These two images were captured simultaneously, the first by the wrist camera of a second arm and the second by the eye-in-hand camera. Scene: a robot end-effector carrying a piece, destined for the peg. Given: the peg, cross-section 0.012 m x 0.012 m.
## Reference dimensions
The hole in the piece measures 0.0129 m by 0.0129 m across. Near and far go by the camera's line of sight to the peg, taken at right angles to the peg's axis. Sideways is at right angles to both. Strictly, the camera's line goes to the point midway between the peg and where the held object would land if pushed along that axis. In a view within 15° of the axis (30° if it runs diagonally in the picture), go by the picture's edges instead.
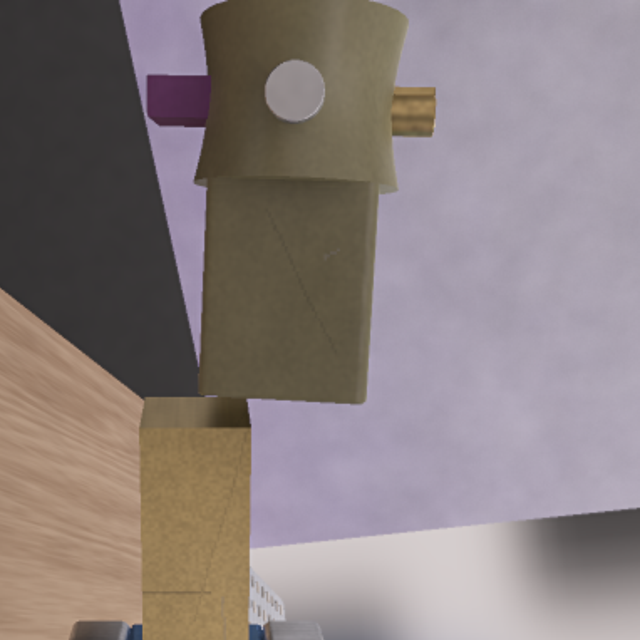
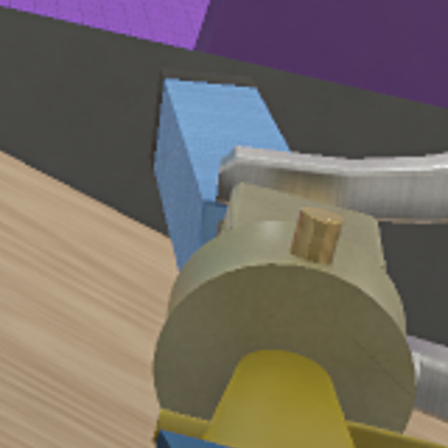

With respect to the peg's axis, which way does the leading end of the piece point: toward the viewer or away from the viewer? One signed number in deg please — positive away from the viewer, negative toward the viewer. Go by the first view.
-9
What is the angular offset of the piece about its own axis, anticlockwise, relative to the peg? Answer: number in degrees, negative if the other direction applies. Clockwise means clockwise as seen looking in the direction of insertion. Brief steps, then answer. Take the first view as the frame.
Across its leading end, its midline runs from (206, 386) to (364, 395)
Matched to the peg, that would run from (206, 388) to (363, 394)
So it's rolled about 7° clockwise
Answer: -7
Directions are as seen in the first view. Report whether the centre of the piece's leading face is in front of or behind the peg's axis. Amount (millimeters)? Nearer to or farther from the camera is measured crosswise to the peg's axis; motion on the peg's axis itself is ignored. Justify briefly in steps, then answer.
The first view: leading end at (284, 391), peg at (195, 411)
The second view: leading end at (288, 269), peg at (285, 343)
Let g be the gap along the axis, d the offset away from the first view's camera, and s the offset to the right in the first view
s ≈ 10.0 mm
In the first view it looks 2.3 mm out along the axis: 0.96 g + 0.29 d - 0.01 s = 2.3
In the second view it looks 3.4 mm across the axis (right is positive): -0.87 d + 0.49 s = 3.4
Solving: g = 2.0 mm, d = 1.7 mm
Answer: behind, 1.7 mm
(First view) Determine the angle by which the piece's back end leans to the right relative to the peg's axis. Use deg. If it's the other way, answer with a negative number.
+2
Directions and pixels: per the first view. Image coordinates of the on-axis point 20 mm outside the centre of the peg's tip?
(195, 232)
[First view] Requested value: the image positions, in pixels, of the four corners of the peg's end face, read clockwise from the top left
(145, 397), (246, 397), (251, 427), (139, 427)
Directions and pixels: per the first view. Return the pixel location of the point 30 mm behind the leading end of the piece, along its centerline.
(298, 118)
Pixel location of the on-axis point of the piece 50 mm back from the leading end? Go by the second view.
(283, 414)
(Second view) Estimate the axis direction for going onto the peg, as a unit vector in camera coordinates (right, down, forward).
[-0.14, -0.23, 0.96]
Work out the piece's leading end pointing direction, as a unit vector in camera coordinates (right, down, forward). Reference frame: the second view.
[0.01, -0.17, 0.99]
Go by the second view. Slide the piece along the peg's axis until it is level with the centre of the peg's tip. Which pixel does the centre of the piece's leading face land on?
(286, 263)
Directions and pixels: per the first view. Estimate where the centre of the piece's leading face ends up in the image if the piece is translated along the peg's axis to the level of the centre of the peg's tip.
(284, 408)
